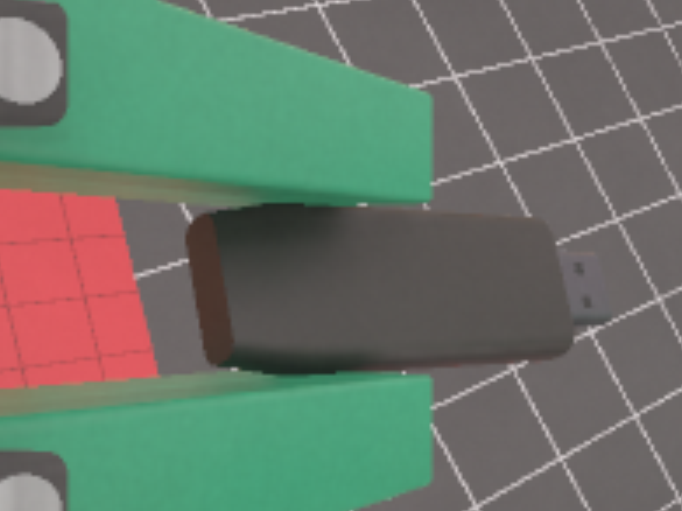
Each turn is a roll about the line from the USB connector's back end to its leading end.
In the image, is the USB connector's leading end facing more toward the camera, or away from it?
away

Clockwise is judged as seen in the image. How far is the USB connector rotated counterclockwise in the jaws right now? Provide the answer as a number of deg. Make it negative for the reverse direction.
18.5
